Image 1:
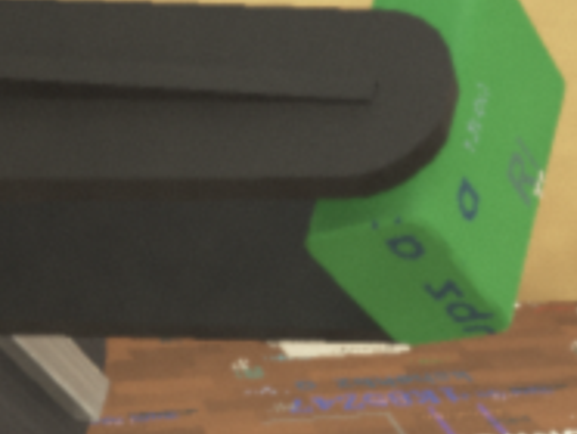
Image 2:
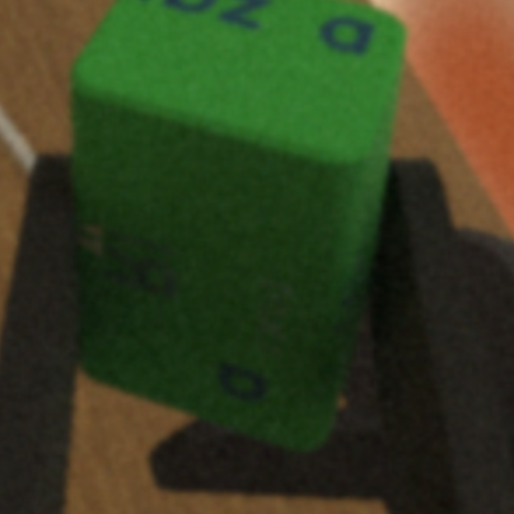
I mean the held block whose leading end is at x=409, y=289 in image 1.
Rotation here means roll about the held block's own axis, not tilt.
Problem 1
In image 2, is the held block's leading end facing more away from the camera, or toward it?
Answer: away

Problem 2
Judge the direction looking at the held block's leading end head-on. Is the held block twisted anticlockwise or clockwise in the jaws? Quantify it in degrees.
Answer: 19.7° anticlockwise
